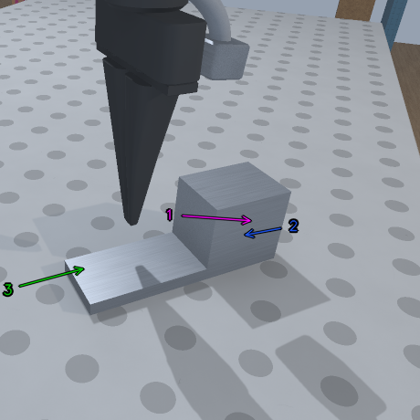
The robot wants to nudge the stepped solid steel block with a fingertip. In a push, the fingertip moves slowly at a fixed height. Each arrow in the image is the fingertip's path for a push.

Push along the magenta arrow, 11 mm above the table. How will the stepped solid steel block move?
It slides, and turns clockwise by about 15° (seen from above).
